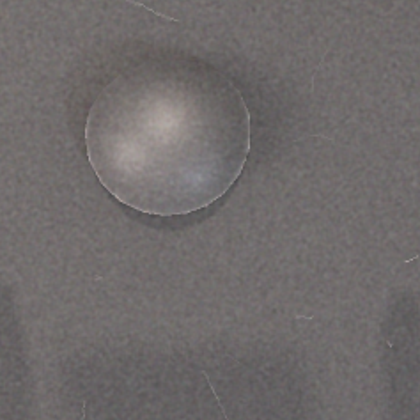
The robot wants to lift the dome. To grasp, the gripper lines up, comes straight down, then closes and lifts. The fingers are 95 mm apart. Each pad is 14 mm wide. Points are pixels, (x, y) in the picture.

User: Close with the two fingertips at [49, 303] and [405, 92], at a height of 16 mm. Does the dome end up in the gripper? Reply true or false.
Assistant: false
